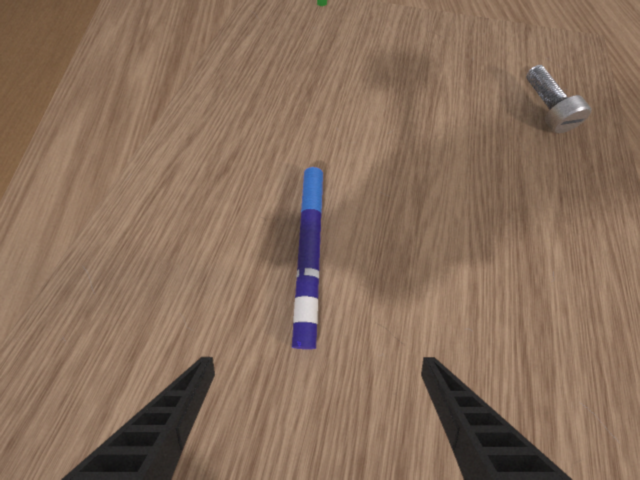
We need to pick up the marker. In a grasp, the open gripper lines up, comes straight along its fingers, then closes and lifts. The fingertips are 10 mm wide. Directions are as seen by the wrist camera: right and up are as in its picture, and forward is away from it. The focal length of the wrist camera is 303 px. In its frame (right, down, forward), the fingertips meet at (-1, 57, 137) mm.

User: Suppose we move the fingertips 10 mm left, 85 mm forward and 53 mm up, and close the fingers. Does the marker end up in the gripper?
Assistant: Yes

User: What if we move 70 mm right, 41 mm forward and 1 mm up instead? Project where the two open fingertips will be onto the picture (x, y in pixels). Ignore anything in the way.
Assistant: (357, 335) and (517, 336)

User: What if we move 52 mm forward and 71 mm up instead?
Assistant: (243, 217) and (393, 217)

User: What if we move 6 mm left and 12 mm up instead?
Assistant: (200, 340) and (408, 340)

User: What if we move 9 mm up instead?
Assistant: (214, 346) and (421, 346)
